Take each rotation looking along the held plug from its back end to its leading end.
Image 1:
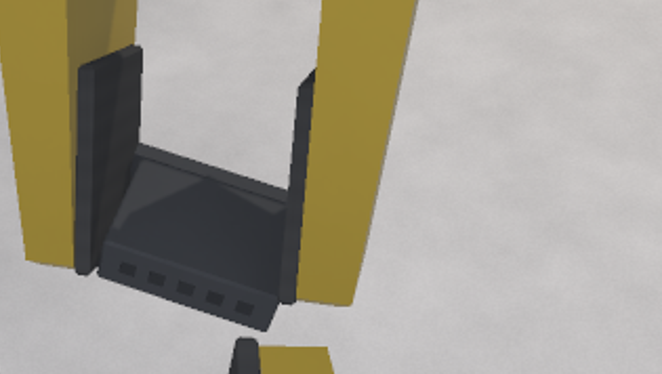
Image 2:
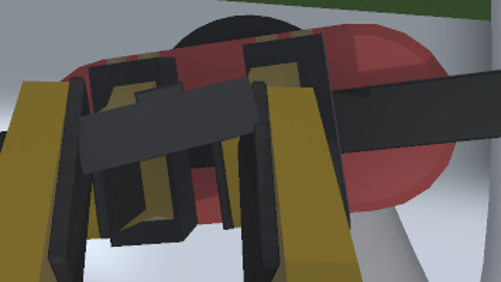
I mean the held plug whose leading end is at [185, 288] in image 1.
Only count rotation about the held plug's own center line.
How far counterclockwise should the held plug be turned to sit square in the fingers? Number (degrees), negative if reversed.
-15.1

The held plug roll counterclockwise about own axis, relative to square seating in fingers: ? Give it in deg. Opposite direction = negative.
+15.1

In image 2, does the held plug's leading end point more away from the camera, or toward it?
away
